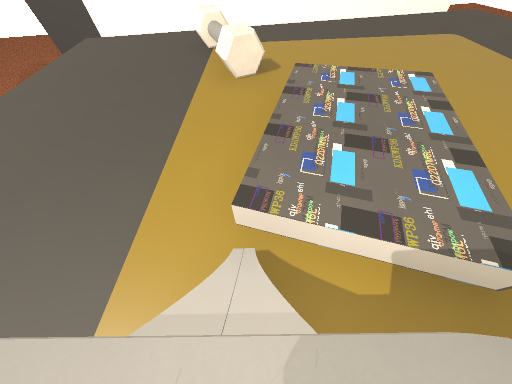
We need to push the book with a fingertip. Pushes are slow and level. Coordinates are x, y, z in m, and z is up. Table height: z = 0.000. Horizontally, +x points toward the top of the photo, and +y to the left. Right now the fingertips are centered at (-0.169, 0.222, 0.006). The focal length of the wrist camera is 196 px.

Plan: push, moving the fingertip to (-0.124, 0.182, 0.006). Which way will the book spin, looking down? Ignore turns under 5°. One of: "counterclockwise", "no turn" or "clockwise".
no turn
